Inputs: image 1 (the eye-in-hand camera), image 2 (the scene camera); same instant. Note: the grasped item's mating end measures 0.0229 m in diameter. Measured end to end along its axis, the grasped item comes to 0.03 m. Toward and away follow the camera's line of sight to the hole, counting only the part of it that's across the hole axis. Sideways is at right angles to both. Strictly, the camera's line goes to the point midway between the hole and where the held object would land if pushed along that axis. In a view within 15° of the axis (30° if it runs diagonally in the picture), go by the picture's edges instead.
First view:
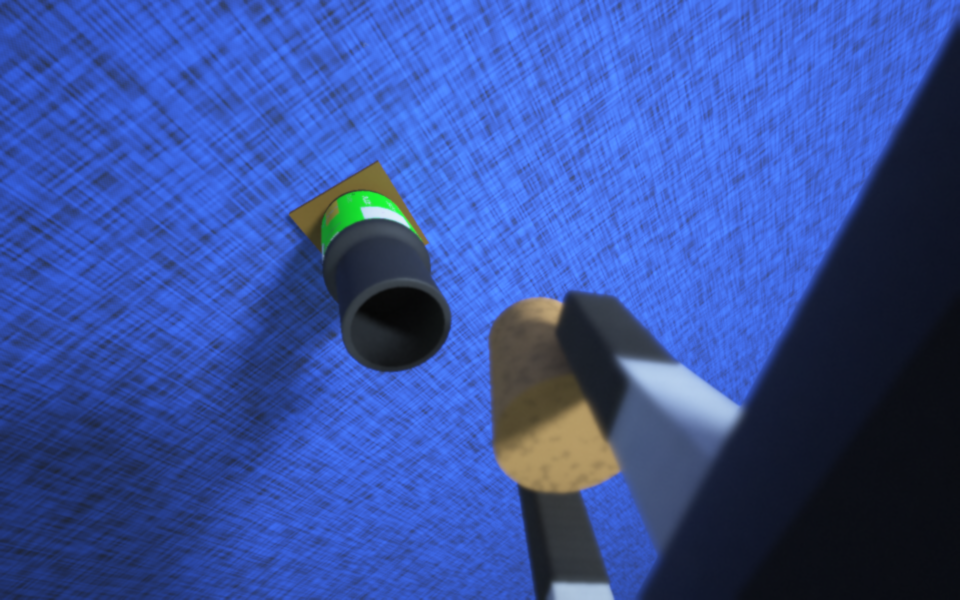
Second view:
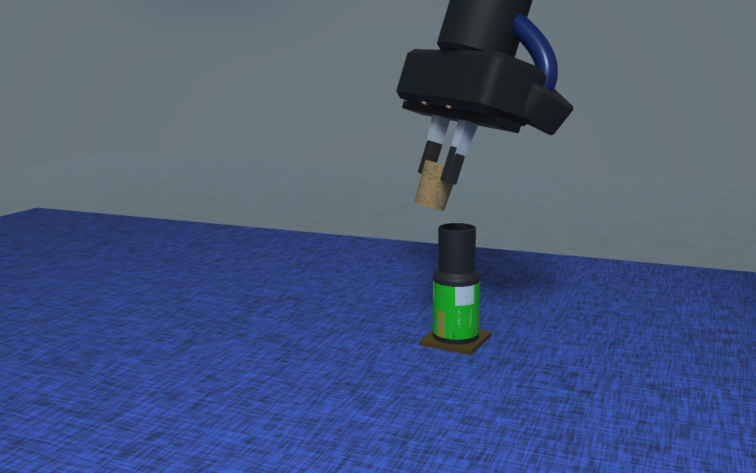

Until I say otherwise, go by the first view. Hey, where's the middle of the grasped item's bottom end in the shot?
(534, 339)
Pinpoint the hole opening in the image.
(399, 328)
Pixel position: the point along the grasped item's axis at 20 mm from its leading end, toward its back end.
(554, 395)
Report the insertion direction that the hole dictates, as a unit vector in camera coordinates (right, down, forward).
[-0.38, -0.45, 0.81]
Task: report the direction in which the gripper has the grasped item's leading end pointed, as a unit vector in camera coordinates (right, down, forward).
[-0.07, -0.41, 0.91]
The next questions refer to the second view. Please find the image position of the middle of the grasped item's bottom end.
(429, 206)
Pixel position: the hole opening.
(457, 227)
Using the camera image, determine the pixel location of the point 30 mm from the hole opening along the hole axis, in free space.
(457, 186)
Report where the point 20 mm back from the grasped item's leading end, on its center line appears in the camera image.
(437, 178)
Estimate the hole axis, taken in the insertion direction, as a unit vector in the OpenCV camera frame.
[0.01, 0.97, 0.24]
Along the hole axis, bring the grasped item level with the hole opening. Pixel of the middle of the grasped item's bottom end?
(429, 233)
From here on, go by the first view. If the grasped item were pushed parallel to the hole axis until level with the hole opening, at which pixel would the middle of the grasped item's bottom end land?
(501, 302)
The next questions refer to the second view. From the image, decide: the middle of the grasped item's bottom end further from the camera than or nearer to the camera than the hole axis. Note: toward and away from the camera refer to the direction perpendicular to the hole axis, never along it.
nearer
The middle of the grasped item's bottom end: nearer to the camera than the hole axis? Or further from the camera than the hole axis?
nearer
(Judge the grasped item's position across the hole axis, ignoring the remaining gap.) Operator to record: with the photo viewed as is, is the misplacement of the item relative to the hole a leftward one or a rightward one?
Leftward
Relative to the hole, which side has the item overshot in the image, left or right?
Left
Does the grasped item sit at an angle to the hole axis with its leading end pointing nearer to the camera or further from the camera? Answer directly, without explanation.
nearer
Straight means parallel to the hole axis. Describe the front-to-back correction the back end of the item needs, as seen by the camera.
Leaning toward the camera
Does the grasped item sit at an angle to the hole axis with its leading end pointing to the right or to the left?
left
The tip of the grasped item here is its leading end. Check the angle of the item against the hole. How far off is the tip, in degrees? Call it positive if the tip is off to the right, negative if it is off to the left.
-17°
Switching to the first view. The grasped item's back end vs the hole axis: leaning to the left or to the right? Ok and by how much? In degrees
15 deg left
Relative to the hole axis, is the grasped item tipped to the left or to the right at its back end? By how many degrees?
15 deg left
